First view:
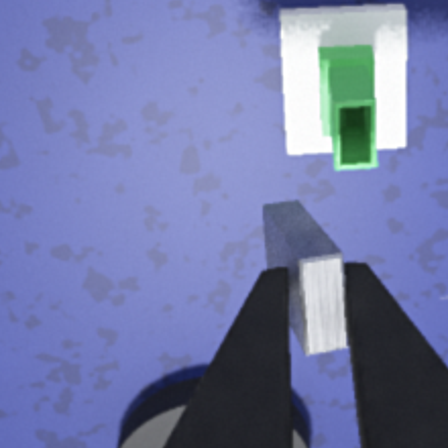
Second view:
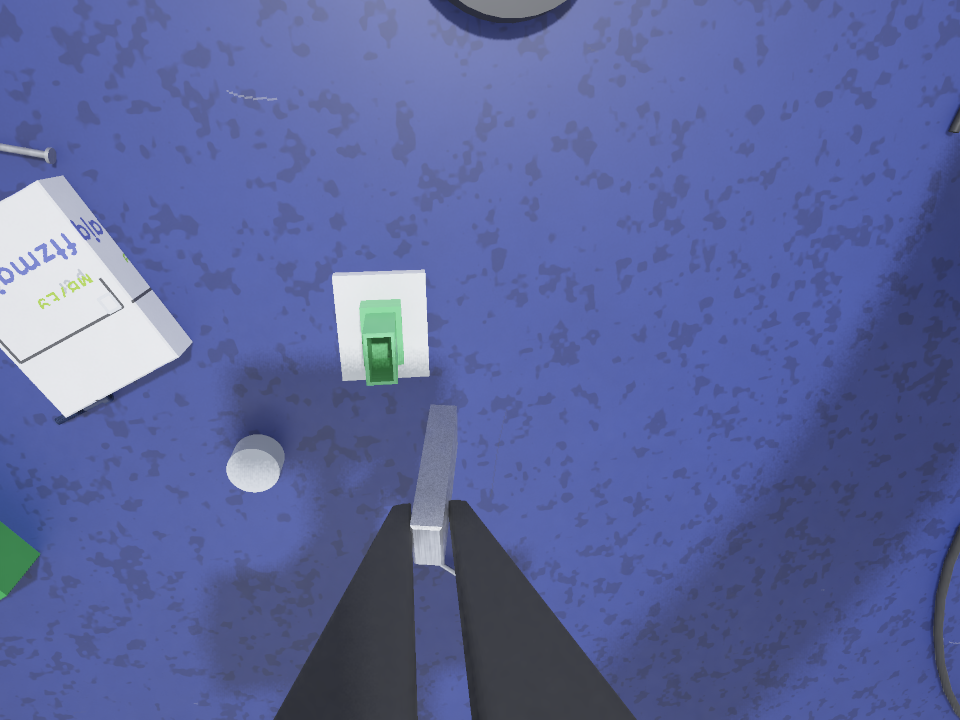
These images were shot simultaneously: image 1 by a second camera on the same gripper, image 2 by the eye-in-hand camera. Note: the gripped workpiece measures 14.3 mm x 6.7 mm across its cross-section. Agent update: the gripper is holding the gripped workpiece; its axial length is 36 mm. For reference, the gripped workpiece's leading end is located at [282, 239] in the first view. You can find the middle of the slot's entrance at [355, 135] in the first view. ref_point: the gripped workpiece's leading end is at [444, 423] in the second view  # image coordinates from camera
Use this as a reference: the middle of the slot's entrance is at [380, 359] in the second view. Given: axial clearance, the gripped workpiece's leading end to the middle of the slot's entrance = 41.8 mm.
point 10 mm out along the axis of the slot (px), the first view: [359, 156]
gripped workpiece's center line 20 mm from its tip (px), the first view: [303, 271]
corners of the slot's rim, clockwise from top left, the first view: [338, 107], [371, 105], [372, 163], [340, 165]
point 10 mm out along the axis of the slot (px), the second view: [379, 372]
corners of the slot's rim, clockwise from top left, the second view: [366, 338], [390, 336], [393, 381], [370, 382]
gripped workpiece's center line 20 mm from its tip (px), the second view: [435, 486]
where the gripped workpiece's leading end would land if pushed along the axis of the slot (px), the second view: [435, 361]
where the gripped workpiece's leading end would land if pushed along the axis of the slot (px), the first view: [280, 135]
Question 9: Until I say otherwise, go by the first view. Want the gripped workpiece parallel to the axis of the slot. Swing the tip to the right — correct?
yes
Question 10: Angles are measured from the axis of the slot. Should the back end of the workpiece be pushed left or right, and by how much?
Left, 11°
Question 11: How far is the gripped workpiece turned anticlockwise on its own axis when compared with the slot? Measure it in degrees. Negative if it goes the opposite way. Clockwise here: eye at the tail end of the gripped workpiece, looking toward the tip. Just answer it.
-1
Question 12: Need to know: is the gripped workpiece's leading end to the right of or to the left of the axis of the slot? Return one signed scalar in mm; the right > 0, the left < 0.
-17.3
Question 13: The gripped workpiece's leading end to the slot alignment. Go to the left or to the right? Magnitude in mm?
17.3 mm right
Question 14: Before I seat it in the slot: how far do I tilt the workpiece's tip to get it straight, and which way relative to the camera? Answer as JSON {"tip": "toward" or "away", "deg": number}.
{"tip": "toward", "deg": 17}
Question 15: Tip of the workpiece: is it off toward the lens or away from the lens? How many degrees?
Away from the lens, 17°
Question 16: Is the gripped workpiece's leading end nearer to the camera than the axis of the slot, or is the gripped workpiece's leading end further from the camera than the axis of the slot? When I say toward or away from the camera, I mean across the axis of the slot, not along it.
nearer
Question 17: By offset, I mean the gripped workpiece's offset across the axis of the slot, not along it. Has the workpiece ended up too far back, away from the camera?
No
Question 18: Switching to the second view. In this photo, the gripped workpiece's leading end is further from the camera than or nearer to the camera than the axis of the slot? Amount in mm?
1.1 mm further
